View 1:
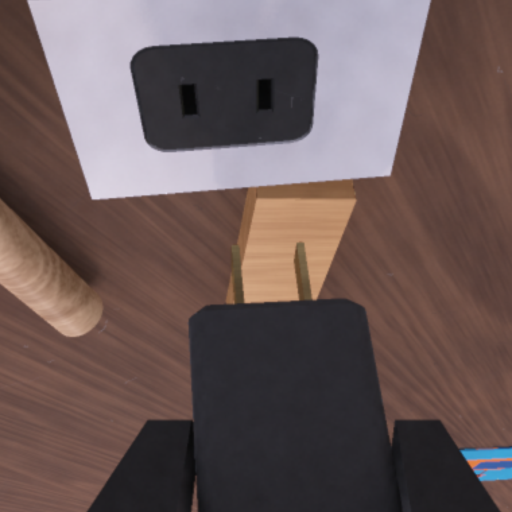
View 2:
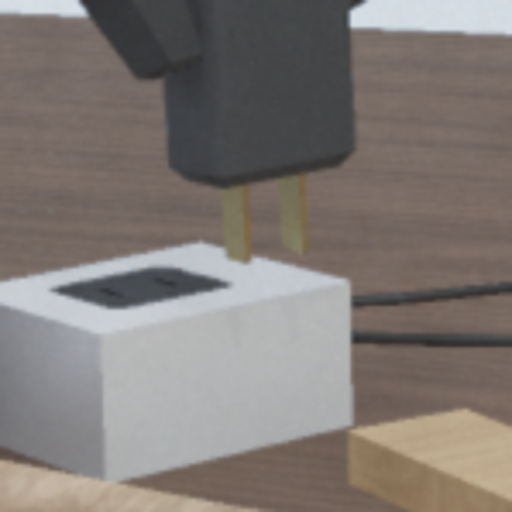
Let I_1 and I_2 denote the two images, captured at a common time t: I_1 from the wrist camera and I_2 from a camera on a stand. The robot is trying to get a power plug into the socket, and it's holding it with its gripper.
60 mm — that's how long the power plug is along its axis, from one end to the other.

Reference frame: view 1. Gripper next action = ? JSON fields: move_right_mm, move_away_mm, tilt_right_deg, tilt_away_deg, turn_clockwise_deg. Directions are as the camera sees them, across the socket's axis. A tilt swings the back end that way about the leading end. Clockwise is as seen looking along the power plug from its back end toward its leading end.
{"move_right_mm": -3.5, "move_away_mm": -31.4, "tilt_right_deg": 1, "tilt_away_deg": 1, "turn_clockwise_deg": -3}
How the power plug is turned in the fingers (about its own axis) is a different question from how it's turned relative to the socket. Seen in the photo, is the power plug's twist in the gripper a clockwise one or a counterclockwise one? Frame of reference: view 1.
It's a clockwise twist.
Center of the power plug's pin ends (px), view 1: (266, 251)
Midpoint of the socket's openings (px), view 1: (227, 99)
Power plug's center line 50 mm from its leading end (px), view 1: (295, 498)
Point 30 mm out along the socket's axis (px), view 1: (245, 247)
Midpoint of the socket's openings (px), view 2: (140, 286)
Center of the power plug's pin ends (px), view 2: (267, 255)
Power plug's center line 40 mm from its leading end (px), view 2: (256, 39)
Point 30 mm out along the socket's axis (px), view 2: (135, 131)
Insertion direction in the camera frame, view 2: [0.05, 0.98, 0.20]
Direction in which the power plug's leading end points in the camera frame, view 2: [0.08, 0.98, 0.19]
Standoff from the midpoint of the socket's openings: 10.4 mm
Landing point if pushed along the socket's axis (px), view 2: (268, 311)
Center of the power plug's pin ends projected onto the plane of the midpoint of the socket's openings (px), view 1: (261, 209)
